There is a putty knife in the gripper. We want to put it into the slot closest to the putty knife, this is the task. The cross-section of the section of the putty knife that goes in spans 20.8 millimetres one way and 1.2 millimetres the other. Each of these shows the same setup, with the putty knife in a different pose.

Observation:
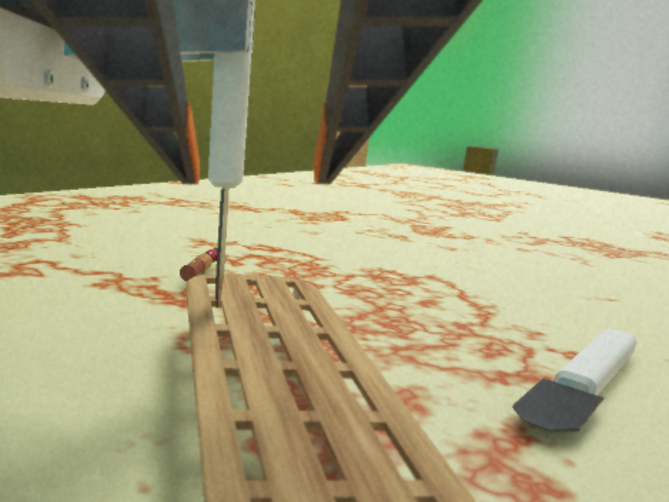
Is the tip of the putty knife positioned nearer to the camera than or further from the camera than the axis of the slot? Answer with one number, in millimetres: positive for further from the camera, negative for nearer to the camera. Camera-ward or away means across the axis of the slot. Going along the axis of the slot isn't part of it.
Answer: +1.0
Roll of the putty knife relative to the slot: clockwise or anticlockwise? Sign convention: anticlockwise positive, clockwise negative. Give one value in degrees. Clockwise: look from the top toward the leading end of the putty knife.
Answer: -10
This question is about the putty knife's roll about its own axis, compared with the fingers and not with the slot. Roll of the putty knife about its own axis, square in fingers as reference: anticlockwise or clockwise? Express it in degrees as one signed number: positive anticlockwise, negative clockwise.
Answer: 0
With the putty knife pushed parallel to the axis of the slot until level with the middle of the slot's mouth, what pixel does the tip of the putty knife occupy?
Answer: (218, 310)

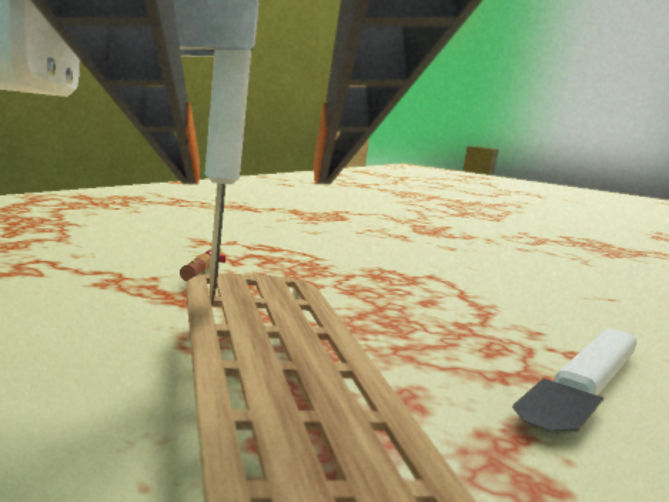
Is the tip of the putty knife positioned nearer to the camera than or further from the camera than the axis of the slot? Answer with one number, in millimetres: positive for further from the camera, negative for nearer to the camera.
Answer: +1.8
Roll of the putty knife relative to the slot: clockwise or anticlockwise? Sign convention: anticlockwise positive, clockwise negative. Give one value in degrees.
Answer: 0
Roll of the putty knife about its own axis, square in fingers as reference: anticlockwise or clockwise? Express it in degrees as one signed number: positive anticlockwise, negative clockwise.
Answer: 0
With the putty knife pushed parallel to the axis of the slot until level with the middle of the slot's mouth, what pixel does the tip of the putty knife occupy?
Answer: (210, 309)

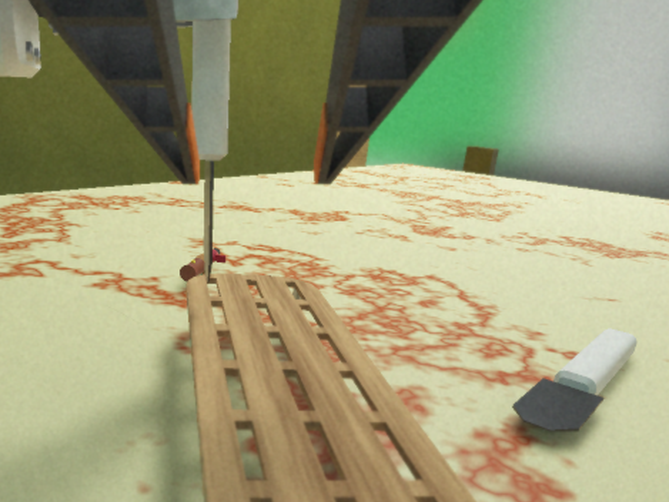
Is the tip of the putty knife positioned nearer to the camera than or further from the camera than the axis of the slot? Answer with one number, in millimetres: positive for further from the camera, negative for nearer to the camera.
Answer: +2.6
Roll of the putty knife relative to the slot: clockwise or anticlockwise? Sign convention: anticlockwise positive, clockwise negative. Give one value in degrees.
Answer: +2
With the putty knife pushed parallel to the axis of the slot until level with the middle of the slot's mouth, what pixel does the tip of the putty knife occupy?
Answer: (205, 308)
